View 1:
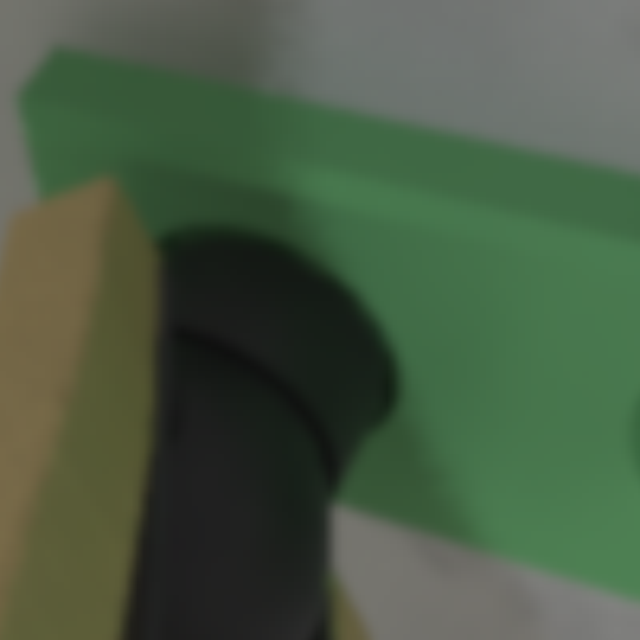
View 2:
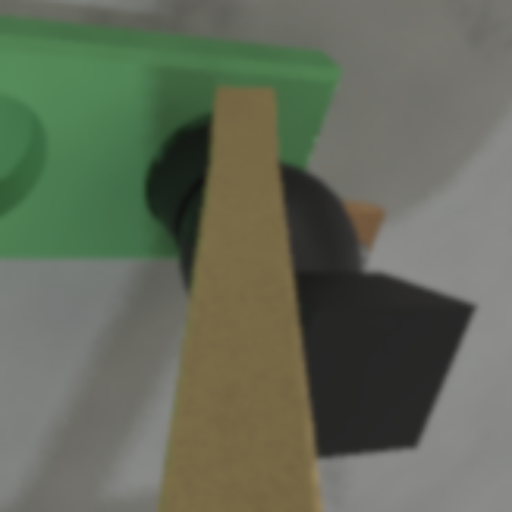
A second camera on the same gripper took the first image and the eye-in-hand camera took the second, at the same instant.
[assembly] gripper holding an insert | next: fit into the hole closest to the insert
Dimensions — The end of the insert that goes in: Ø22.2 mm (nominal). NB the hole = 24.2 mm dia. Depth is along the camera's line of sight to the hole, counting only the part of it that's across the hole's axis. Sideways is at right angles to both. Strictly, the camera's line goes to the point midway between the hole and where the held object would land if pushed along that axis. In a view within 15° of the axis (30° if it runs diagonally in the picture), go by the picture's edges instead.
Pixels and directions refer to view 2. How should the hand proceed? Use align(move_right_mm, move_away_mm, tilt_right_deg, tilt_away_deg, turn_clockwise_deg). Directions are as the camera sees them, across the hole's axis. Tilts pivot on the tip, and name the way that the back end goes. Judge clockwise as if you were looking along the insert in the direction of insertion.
align(0.4, -0.1, 0, 0, 0)
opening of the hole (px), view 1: (265, 334)
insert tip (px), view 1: (266, 333)
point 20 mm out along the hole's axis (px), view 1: (159, 515)
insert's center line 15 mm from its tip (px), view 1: (188, 467)
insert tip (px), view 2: (207, 174)
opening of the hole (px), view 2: (208, 172)
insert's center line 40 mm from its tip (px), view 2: (331, 335)
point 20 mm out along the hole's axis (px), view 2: (264, 244)
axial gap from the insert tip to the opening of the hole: 0 mm
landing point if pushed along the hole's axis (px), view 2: (207, 174)
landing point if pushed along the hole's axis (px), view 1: (267, 332)
